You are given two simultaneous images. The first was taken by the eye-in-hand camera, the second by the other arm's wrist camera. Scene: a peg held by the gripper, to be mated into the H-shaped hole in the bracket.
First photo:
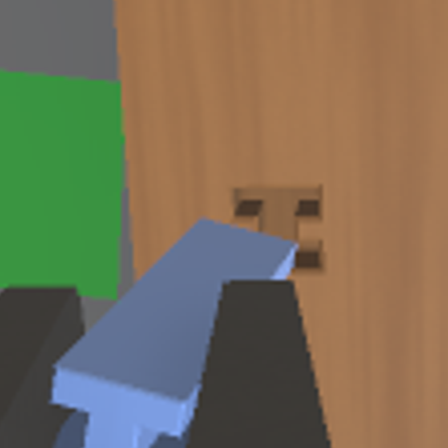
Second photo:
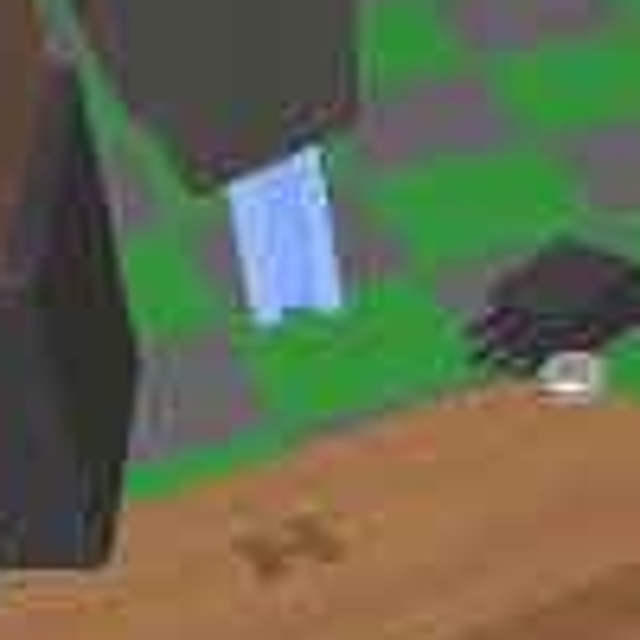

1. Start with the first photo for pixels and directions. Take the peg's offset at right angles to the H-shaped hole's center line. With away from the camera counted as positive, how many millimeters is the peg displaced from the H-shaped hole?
-3.5 mm
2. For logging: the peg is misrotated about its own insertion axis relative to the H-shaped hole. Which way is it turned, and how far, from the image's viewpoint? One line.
clockwise 14 degrees
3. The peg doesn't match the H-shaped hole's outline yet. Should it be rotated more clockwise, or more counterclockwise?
It should be rotated more counterclockwise.
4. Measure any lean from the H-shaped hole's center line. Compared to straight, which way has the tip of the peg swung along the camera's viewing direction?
Toward the camera
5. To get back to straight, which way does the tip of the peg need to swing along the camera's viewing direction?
Away from the camera
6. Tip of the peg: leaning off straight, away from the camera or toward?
Toward
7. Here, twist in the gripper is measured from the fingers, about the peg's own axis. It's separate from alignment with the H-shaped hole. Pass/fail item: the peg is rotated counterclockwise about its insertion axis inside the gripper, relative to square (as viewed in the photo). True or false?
False
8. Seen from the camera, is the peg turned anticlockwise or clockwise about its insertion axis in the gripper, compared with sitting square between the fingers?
Clockwise
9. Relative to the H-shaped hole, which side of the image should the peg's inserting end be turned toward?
Left
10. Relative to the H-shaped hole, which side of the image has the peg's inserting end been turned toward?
Right
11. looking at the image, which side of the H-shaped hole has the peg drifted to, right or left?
left
